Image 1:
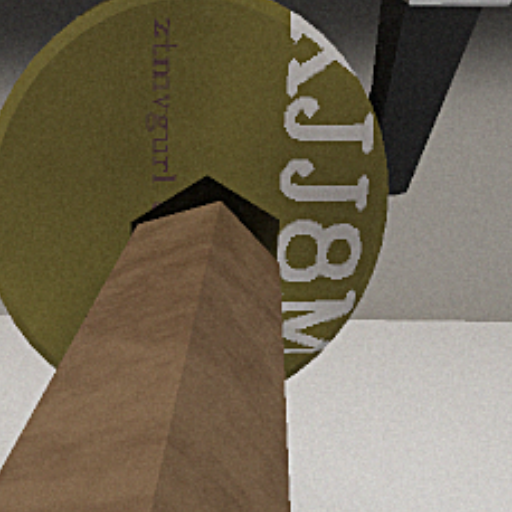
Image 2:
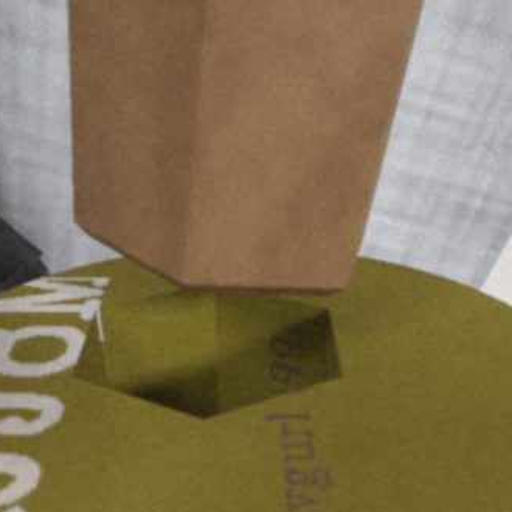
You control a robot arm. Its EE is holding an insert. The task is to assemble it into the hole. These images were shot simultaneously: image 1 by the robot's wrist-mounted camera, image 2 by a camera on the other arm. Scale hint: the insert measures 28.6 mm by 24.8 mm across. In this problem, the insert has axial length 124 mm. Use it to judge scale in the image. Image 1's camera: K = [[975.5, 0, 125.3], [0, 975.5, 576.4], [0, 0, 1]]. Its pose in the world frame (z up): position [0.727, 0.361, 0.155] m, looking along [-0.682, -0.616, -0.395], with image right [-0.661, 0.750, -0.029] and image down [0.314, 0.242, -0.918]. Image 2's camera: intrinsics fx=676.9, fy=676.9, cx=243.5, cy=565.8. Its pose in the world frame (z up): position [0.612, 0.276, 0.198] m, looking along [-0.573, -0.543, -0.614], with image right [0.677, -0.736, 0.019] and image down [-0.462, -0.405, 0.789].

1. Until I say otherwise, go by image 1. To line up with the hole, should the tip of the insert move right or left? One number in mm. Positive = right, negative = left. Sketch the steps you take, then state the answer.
Leading end at (197, 283), hole at (204, 264)
Gap along the axis ≈ 9.3 mm
Pushed straight in, it lands at (193, 270)
Its miss has a component of 10.4 px left
Scale that way ≈ 5.52 px/mm
Offset = 10.4 / 5.52 = 1.9 mm
Answer: 1.9
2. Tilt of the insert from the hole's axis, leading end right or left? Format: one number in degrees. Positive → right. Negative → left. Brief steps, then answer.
Leading end at (197, 283)
50 mm back along its center line: (174, 382)
If it were straight, that would be at (231, 382)
The difference has a component of 56.6 px left
At about 7.73 px/mm, that's 56.6 / 7.73 = 7.3 mm
Its rear end leans asin(7.3 / 50) = 8° that way, so its leading end points right
Answer: 8
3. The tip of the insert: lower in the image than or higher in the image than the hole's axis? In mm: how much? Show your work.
Leading end at (197, 283), hole at (204, 264)
Gap along the axis ≈ 9.3 mm
Pushed straight in, it lands at (193, 270)
Its miss has a component of 6.1 px down in the image
Scale that way ≈ 5.65 px/mm
Offset = 6.1 / 5.65 = 1.1 mm
Answer: Lower, 1.1 mm
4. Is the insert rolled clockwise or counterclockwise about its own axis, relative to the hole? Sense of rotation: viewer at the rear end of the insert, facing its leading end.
Clockwise
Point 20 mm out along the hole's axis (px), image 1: (215, 293)
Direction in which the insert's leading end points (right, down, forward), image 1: [0.12, -0.51, 0.85]
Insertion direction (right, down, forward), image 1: [-0.02, -0.51, 0.86]
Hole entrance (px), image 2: (209, 340)
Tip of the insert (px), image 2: (226, 243)
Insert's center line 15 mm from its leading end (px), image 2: (250, 51)
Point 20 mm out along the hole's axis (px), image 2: (201, 114)
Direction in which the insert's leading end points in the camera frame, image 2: [-0.15, 0.71, 0.69]
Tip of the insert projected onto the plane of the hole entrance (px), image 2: (228, 335)
